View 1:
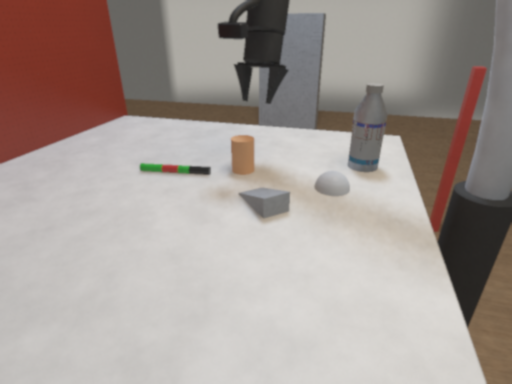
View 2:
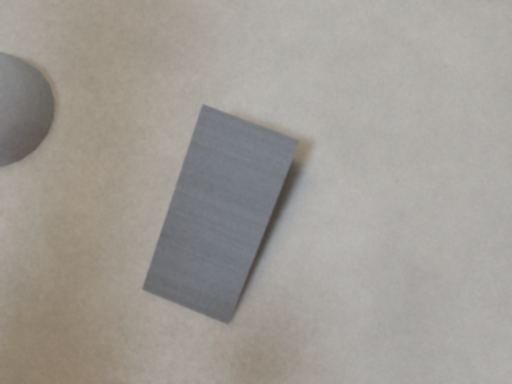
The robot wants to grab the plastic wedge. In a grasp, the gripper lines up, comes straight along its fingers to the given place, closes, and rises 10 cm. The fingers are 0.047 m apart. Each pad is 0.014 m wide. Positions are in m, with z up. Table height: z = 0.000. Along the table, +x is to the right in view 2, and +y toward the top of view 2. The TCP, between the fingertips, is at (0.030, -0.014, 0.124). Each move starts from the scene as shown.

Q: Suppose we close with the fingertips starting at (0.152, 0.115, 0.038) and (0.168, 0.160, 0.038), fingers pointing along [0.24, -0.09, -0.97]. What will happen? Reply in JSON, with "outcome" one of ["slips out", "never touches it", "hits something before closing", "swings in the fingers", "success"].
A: {"outcome": "never touches it"}

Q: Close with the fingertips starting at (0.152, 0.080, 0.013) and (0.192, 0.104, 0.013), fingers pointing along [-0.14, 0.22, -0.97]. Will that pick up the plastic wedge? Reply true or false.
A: false

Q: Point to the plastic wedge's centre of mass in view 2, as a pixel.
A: (227, 196)

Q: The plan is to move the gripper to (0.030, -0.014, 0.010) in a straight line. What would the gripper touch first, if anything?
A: Nothing
